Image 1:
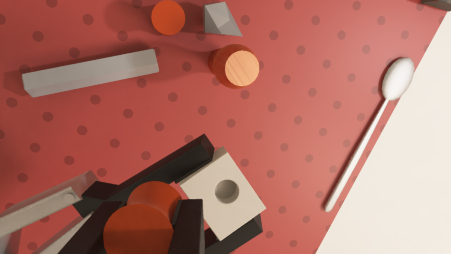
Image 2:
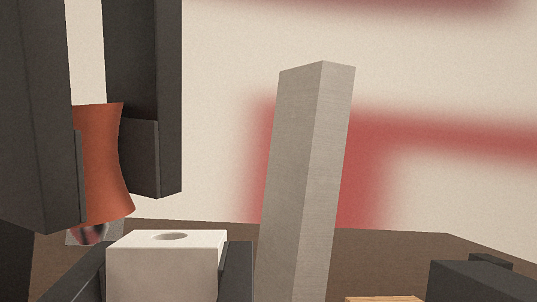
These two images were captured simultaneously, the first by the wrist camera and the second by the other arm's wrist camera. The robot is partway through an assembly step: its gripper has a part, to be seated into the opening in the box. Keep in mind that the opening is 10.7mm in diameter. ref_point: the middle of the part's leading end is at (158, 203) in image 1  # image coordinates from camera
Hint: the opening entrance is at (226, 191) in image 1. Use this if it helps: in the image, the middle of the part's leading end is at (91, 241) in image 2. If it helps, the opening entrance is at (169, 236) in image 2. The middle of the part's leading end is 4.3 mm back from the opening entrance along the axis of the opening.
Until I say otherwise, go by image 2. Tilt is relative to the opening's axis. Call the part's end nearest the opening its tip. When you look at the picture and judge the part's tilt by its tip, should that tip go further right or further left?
The tip should go further left.
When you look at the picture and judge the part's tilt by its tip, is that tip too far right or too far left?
The tip is too far right.
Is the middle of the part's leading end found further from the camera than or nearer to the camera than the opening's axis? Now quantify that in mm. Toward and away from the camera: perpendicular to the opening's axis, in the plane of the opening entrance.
nearer, 20 mm
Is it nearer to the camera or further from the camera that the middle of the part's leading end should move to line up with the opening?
further
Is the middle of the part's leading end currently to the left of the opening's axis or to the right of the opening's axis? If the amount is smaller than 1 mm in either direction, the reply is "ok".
left
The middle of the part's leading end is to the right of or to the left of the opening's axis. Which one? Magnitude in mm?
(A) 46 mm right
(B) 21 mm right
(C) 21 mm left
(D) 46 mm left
C
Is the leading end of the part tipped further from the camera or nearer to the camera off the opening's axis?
further
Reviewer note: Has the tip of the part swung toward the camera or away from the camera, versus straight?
The tip has swung 5° away from the camera.
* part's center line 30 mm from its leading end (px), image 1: (142, 232)
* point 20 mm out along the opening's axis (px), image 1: (233, 206)
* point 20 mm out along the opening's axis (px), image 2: (169, 172)
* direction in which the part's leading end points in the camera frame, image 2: [0.07, 0.99, 0.13]
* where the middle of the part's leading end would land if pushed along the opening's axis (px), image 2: (91, 257)
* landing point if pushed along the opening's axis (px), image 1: (159, 200)
